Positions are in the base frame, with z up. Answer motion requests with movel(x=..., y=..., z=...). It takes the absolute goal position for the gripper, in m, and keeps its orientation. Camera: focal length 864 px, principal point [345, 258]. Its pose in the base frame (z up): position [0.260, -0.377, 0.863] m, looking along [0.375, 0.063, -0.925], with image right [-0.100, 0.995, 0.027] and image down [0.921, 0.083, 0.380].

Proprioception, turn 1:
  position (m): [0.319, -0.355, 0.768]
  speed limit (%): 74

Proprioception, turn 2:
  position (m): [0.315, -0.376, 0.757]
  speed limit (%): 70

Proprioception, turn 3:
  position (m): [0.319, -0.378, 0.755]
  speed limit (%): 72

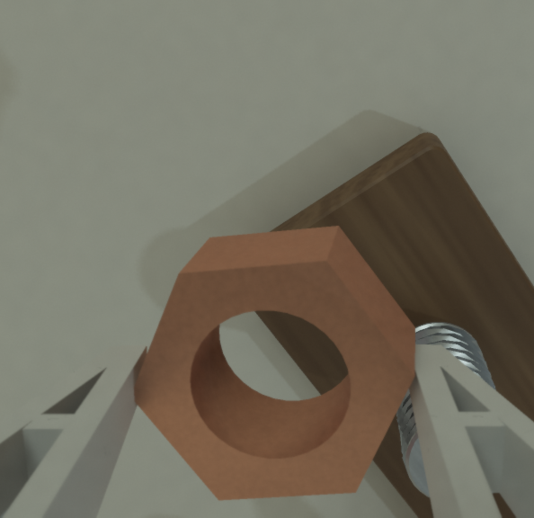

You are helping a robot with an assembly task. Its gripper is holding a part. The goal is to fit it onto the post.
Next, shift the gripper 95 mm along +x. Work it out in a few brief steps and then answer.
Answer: Now at [0.319, -0.378, 0.755]
Move by [0.095, 0.000, 0.000]
x: 0.319 + 0.095 = 0.414
y: -0.378 + 0.000 = -0.378
z: 0.755 + 0.000 = 0.755
So: movel(x=0.414, y=-0.378, z=0.755)
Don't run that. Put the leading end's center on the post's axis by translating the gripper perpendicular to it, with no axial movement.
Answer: movel(x=0.347, y=-0.346, z=0.755)
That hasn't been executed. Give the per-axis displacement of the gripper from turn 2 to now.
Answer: [0.004, -0.002, -0.002]
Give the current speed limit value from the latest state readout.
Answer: 72%
